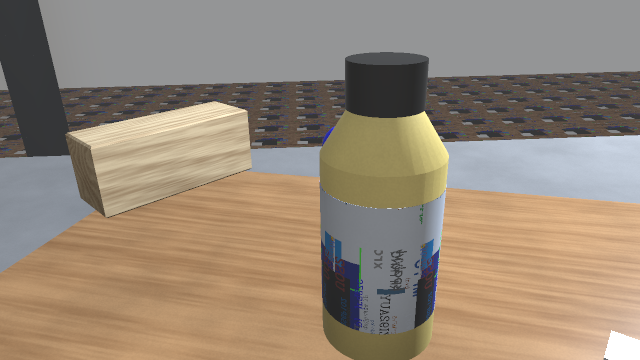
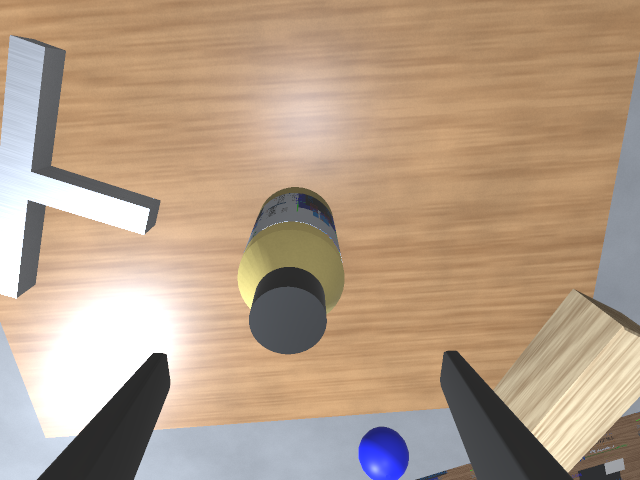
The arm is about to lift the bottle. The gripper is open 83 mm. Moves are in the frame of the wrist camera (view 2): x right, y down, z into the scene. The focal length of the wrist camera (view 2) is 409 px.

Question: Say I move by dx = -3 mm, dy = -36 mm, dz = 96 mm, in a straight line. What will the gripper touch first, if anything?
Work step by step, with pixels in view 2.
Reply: Path of the gripper's tip: (306, 367) to (306, 245)
Height above the table: 137 mm to 34 mm
Nothing is in the way.
Answer: Nothing
